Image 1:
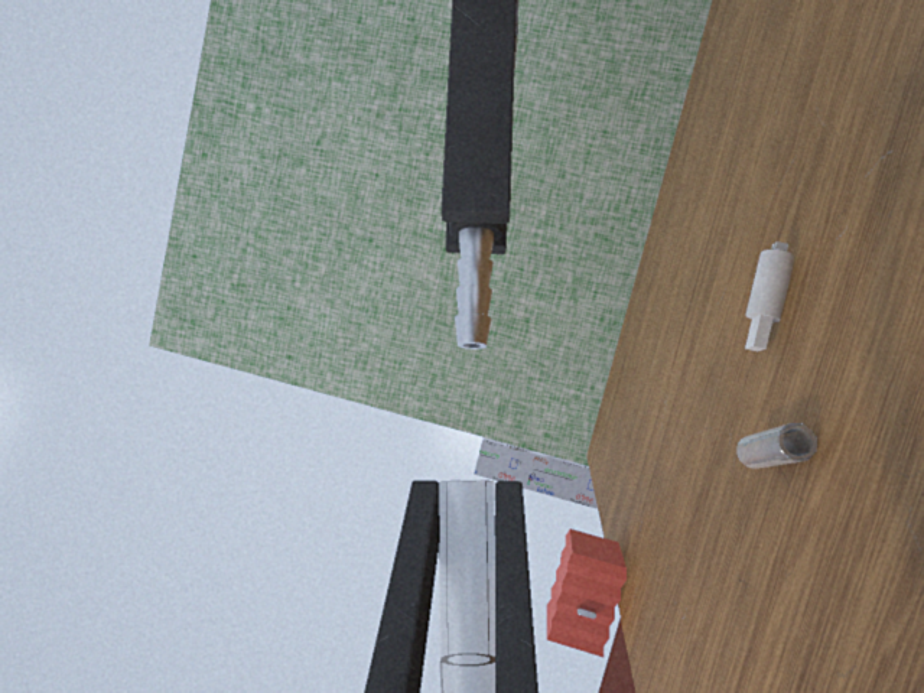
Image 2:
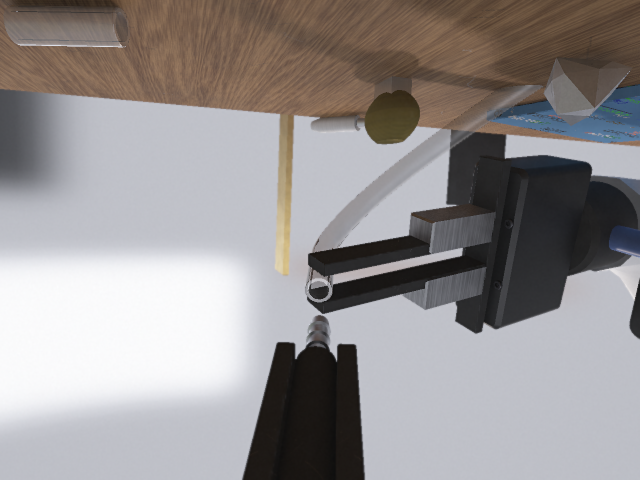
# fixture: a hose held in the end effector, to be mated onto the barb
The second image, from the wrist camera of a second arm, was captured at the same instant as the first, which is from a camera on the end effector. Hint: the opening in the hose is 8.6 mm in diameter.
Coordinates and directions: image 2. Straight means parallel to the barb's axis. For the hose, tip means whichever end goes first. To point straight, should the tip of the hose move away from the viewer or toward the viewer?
toward
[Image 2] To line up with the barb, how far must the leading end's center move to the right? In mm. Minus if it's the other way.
2
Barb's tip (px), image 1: (472, 345)
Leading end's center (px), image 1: (466, 481)
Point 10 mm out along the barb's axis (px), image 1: (470, 390)
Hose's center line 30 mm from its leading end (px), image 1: (468, 630)
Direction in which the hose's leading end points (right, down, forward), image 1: [-0.01, -0.98, 0.22]
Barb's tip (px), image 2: (319, 323)
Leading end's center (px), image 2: (318, 290)
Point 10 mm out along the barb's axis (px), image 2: (320, 310)
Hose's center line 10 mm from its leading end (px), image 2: (319, 280)
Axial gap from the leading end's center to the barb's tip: 29 mm
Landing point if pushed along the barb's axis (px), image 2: (315, 323)
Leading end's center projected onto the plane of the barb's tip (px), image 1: (471, 347)
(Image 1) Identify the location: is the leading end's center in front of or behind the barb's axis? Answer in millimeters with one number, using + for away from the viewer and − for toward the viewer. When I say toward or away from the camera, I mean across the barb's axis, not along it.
2
